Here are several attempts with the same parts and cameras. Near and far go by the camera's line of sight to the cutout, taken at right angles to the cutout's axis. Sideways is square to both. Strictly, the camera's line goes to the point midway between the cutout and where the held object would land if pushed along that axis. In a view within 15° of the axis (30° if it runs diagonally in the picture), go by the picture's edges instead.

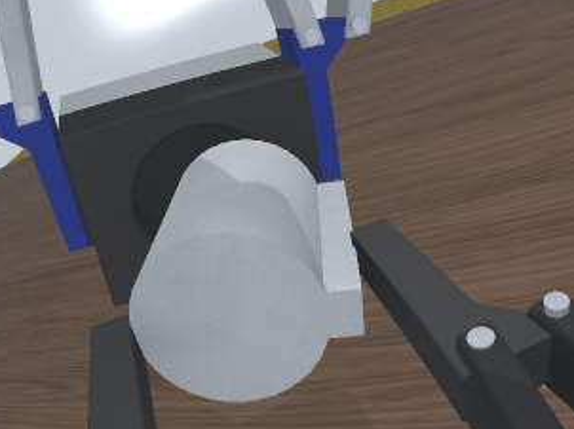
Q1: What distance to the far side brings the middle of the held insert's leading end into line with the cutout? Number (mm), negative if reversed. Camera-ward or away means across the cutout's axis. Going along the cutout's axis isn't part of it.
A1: -5.6

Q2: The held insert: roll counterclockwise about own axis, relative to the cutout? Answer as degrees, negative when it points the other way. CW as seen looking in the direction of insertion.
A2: 0

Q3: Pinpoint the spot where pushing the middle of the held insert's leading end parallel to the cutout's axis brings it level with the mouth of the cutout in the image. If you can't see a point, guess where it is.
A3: [240, 197]

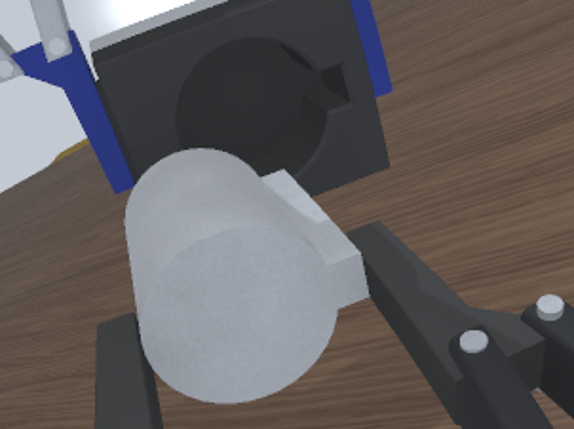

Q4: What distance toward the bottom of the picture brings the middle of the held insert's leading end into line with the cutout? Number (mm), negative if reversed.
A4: -29.1

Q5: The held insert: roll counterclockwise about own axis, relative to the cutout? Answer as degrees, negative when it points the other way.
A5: 0

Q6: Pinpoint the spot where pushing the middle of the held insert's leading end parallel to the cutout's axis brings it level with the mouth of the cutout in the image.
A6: [197, 218]

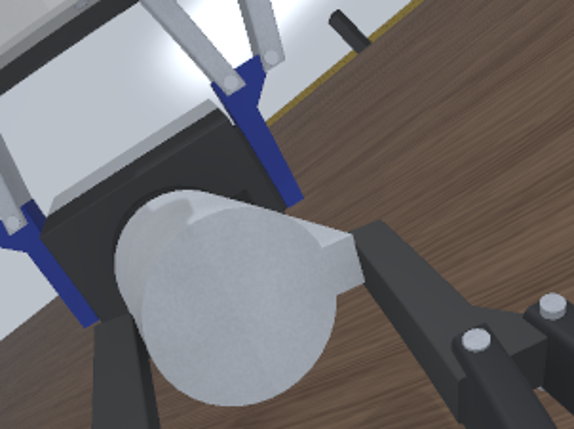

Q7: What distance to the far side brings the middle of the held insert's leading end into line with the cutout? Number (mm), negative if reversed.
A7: +5.1

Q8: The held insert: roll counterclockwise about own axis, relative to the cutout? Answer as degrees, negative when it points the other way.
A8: -12

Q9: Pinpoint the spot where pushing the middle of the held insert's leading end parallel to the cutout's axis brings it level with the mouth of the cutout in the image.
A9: [180, 236]
